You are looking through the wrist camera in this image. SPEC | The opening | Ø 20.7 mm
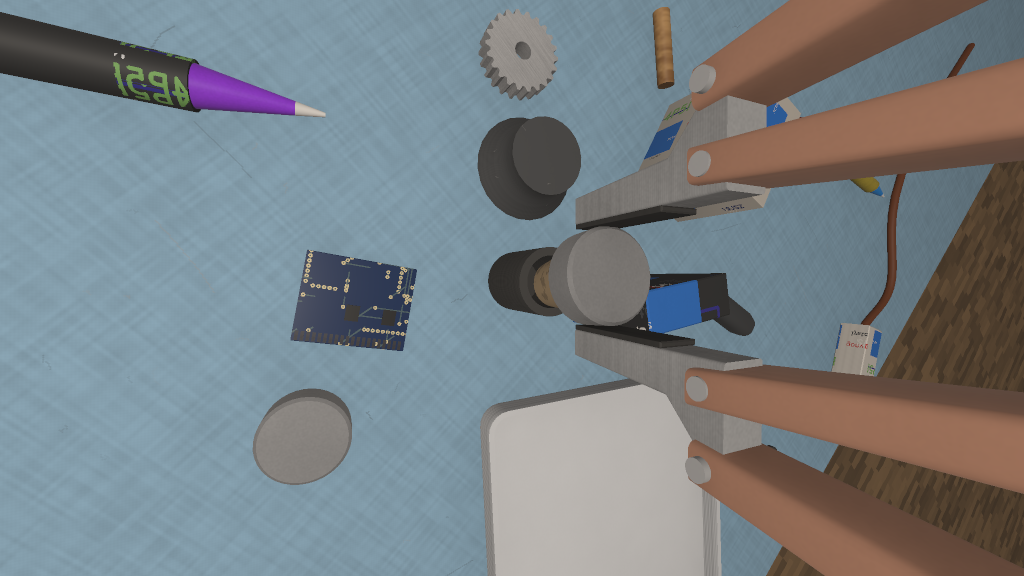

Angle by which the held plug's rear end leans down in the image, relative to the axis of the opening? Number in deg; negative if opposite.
-5
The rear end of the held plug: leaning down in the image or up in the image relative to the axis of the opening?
Up
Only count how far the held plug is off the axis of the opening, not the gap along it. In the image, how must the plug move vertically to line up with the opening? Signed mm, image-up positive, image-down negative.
+0.8 mm
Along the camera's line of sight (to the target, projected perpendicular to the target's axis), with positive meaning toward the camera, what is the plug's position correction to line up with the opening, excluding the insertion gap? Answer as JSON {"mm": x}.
{"mm": -7.0}
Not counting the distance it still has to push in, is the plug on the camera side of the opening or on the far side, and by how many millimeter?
On the camera side, 7.0 mm.
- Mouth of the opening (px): x=551, y=281
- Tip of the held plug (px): x=554, y=284
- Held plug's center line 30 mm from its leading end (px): x=605, y=276
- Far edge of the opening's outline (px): x=573, y=282
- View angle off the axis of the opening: 28 deg
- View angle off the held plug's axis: 29 deg
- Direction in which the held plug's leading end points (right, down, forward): [-0.39, 0.06, 0.92]
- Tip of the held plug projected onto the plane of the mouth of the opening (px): x=535, y=283
